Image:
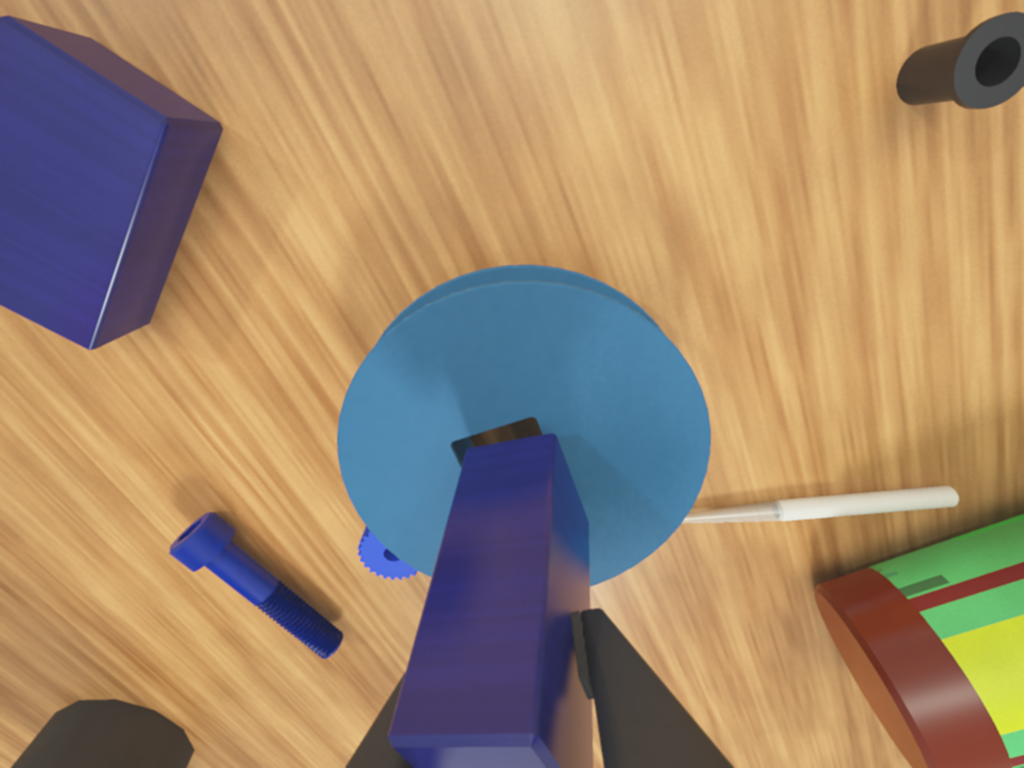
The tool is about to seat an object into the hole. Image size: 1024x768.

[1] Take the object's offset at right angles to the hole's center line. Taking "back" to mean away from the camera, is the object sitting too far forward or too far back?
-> too far forward
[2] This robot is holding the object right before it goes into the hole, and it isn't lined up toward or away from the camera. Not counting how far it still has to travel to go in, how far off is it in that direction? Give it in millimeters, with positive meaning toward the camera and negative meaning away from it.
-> +1 mm
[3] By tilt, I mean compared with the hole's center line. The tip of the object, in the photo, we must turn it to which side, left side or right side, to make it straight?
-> left
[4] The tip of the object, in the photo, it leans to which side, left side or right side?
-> right
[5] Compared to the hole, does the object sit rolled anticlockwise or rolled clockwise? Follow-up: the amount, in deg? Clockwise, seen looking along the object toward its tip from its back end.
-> Clockwise, 1 degree
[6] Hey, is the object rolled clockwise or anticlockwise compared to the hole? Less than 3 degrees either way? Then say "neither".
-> neither
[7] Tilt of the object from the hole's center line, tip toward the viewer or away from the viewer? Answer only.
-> Toward
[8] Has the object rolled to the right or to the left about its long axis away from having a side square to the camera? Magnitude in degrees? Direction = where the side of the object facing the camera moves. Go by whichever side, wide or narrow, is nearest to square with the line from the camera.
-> Left, 22 degrees
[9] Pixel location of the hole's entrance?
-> (513, 480)
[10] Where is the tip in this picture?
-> (530, 485)
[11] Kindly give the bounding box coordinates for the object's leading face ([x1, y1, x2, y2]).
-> [471, 433, 584, 528]
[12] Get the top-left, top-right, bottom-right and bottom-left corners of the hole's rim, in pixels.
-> (448, 442), (535, 415), (574, 515), (494, 537)
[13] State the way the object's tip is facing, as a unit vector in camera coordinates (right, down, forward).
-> [0.11, -0.57, 0.81]
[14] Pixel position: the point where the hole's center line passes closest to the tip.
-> (513, 488)
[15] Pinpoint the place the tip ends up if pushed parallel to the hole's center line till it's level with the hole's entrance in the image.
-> (529, 476)
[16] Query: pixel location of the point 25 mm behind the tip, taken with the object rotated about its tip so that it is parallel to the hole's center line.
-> (533, 552)
